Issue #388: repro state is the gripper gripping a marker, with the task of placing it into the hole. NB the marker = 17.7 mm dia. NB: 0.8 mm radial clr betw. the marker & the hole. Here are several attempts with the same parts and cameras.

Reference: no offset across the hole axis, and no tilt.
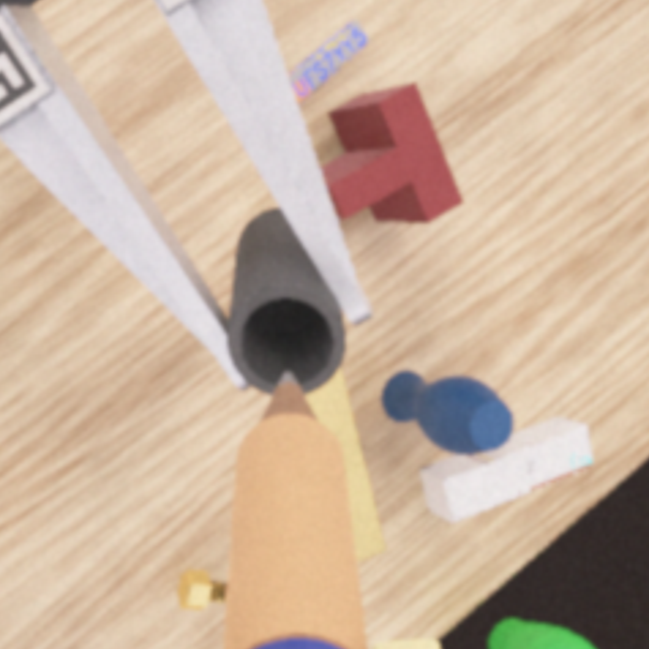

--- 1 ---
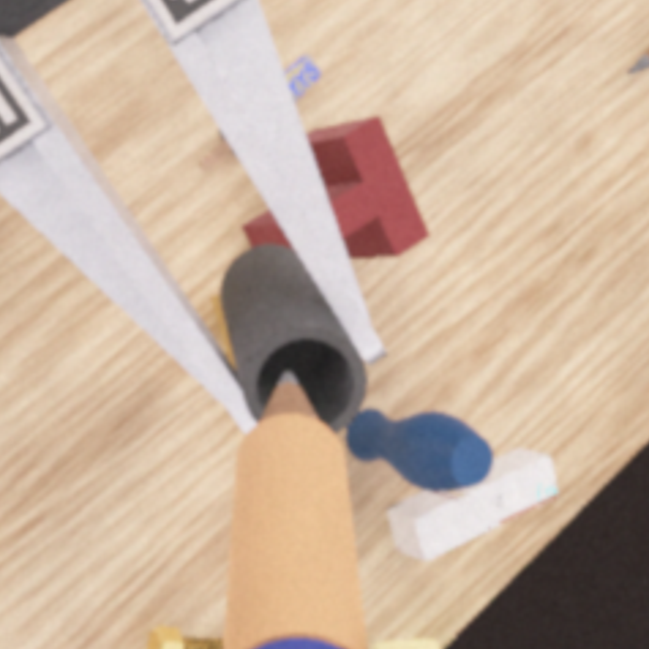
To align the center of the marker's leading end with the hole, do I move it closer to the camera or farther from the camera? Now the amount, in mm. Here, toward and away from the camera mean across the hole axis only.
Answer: 4 mm farther

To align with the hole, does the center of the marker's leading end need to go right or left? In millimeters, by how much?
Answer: 3 mm right

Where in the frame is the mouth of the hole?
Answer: (305, 386)

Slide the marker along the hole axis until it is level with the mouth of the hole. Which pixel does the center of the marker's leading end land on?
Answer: (286, 373)

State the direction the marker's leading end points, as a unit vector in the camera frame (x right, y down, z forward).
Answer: [-0.09, -0.51, 0.86]

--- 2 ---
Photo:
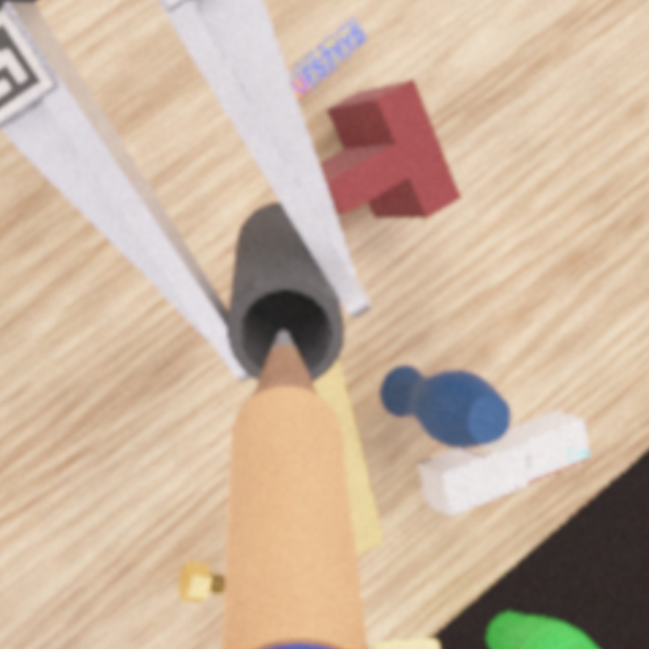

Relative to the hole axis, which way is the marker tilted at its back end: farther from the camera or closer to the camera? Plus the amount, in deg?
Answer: 5° farther

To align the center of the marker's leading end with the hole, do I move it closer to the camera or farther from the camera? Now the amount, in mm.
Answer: 8 mm farther

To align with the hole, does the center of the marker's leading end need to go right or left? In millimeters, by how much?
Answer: 1 mm right

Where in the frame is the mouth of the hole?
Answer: (286, 334)

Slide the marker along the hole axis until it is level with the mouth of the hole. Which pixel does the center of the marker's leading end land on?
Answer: (282, 296)

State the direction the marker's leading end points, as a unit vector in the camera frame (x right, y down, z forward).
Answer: [-0.10, -0.58, 0.81]

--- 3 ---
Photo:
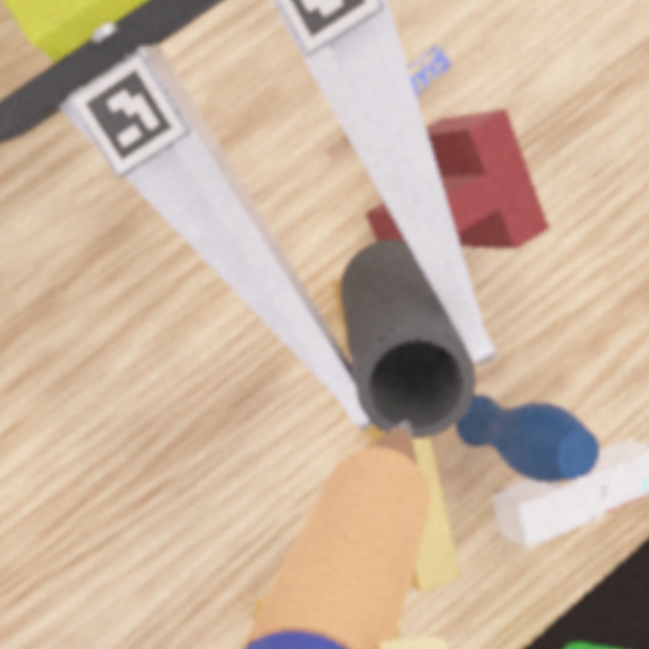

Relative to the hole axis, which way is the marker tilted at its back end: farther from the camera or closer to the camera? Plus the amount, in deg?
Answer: 9° closer

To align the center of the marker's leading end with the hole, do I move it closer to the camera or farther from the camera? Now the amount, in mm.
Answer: 3 mm closer

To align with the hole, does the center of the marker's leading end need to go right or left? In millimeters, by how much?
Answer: 4 mm right

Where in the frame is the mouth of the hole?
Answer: (416, 385)

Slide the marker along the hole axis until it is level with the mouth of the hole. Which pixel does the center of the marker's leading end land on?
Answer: (399, 402)

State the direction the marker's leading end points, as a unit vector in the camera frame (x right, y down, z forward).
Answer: [0.14, -0.41, 0.90]

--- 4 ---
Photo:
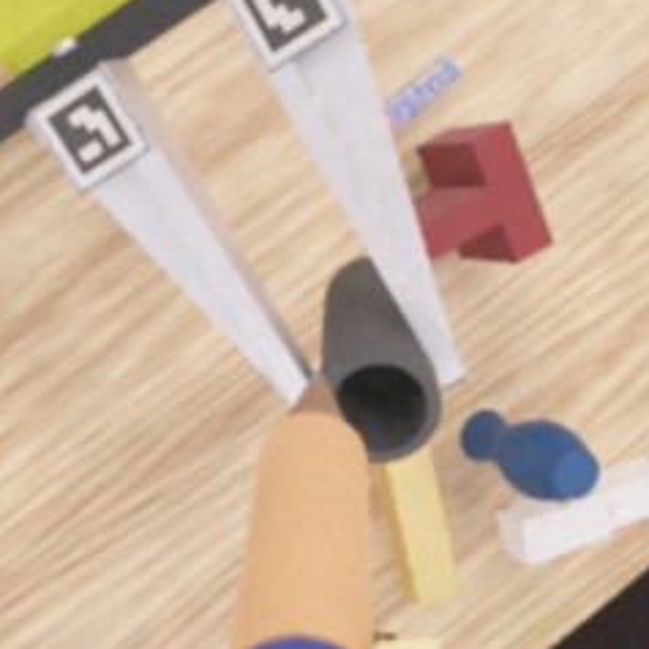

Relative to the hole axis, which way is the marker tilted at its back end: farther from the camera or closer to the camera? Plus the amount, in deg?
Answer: 0°

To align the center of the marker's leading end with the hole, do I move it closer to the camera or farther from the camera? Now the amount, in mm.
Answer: 8 mm farther

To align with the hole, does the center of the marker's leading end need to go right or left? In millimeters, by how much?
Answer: 12 mm right

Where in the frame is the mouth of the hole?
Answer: (379, 408)

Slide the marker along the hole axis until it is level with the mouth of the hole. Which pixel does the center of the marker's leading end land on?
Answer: (318, 369)

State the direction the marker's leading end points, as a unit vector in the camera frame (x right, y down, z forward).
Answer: [-0.03, -0.51, 0.86]
